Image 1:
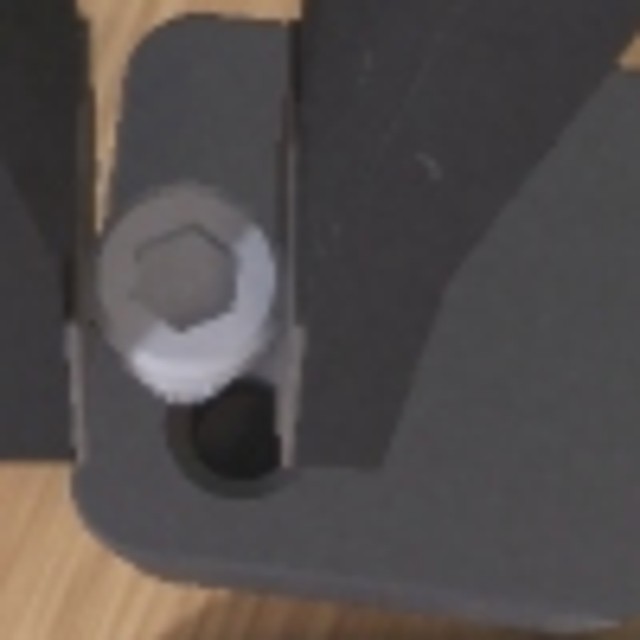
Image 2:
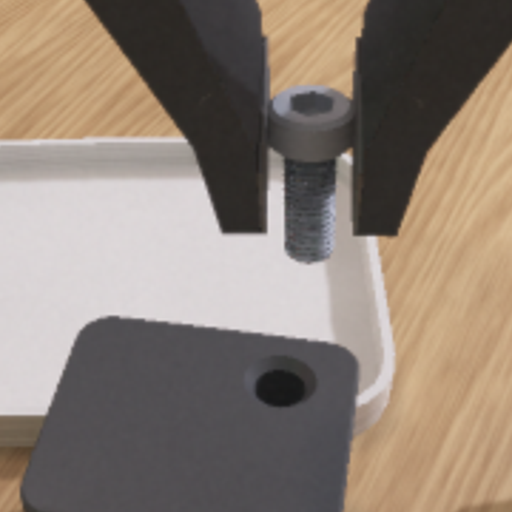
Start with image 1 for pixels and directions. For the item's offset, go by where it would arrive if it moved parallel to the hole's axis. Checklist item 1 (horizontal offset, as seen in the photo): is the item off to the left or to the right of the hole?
Left
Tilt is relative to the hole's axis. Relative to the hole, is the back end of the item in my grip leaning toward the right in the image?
Yes
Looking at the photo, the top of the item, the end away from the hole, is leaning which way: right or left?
right
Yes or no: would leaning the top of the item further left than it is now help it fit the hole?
yes
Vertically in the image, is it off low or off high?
High
